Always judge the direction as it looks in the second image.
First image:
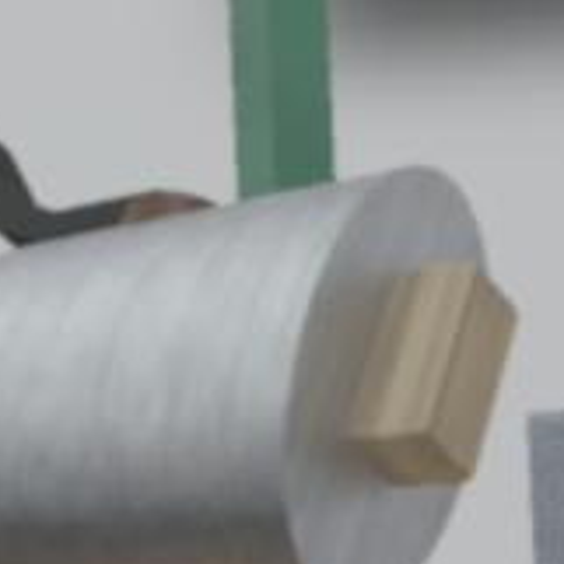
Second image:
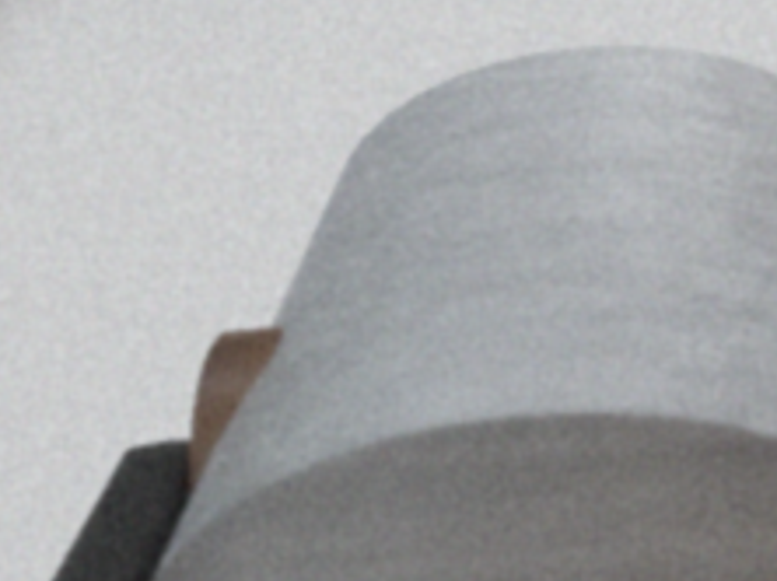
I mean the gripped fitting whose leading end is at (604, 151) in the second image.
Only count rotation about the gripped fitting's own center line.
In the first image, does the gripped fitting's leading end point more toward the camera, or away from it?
Toward
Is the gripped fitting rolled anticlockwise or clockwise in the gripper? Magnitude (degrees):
Anticlockwise, 4°
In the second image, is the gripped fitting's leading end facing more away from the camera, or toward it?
Away
